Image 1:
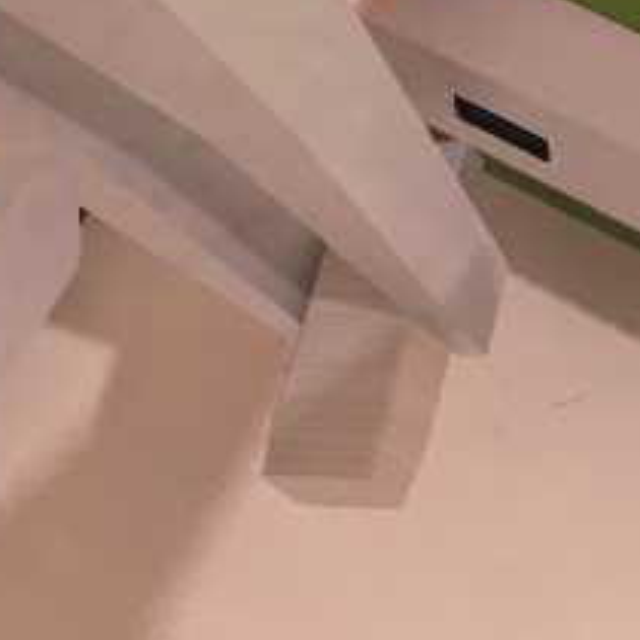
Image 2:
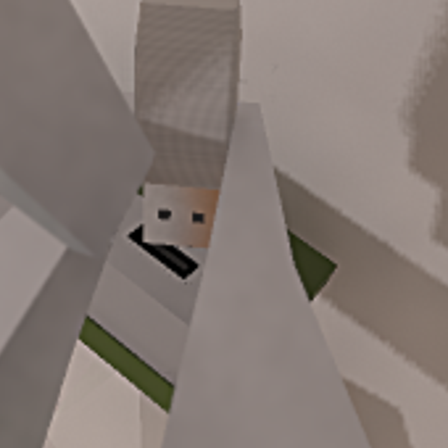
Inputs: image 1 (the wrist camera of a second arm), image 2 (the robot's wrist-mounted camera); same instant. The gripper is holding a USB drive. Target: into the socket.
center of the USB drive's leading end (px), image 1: [429, 153]
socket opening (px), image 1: [501, 128]
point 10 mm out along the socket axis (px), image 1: [455, 195]
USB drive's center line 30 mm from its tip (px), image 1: [358, 400]
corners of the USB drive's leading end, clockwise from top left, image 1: [374, 146], [466, 138], [485, 160], [394, 167]
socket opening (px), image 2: [163, 251]
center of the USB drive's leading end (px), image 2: [182, 239]
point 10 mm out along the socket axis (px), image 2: [181, 209]
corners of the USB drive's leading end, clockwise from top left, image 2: [147, 227], [221, 234], [218, 250], [142, 243]
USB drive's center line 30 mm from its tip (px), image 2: [188, 64]
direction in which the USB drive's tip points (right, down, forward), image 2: [-0.06, 0.90, 0.43]
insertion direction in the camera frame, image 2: [-0.34, 0.78, 0.53]
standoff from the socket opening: 8.8 mm
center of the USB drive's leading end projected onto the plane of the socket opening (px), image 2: [165, 276]
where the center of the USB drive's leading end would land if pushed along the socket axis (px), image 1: [471, 94]
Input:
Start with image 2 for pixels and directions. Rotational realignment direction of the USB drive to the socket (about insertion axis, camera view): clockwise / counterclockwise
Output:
clockwise
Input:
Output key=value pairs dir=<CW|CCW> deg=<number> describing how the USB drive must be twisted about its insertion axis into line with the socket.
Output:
dir=CW deg=26
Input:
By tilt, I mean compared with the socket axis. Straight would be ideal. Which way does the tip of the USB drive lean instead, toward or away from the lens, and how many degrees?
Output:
Toward the lens, 5°
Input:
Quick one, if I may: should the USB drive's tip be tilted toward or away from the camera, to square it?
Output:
Away
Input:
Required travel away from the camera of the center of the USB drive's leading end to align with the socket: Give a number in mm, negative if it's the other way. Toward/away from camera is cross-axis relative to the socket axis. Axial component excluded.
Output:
5.3
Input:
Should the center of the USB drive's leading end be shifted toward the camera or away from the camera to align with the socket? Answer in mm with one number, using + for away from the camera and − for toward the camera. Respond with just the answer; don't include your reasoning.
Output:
5.3
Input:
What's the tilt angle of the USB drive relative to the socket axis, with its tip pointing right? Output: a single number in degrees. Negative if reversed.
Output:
18
